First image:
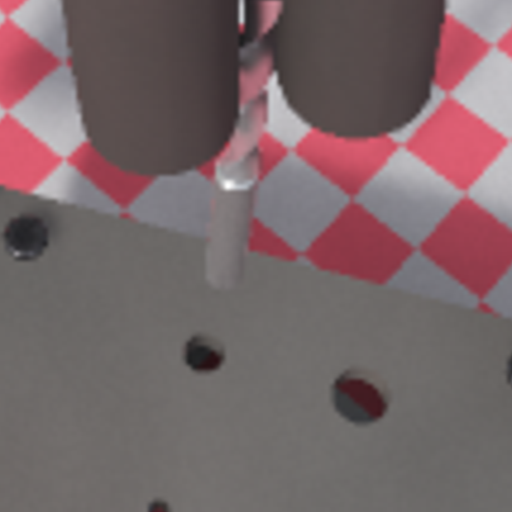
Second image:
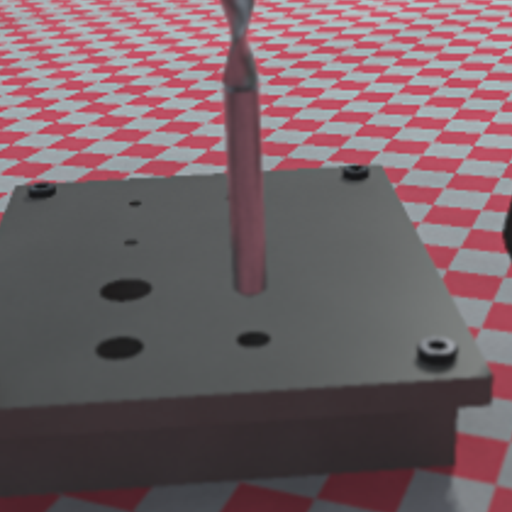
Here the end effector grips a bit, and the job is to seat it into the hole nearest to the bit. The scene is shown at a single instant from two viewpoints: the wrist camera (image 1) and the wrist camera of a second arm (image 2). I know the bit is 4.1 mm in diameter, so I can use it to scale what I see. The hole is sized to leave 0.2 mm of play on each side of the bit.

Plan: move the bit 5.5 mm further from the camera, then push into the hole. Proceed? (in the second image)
Yes. It's already straight, so go ahead.
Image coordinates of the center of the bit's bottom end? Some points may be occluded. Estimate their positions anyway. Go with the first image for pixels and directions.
x=224, y=273
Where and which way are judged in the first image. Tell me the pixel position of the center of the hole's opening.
x=203, y=353
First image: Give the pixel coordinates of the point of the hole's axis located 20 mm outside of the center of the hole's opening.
x=211, y=283
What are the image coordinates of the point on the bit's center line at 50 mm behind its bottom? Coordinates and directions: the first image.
x=255, y=26
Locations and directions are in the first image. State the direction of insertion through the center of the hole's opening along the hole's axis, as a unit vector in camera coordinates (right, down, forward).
[-0.06, 0.53, 0.85]
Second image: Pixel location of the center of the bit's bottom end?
x=250, y=289
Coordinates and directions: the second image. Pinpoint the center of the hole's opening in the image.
x=253, y=339
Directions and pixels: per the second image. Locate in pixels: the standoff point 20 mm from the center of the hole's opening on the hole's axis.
x=246, y=192
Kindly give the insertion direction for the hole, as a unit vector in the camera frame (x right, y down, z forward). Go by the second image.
[0.04, 0.91, 0.42]
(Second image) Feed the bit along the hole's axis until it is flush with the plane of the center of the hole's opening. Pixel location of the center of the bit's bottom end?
x=253, y=360
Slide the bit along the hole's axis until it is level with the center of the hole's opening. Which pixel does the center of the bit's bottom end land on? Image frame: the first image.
x=220, y=307
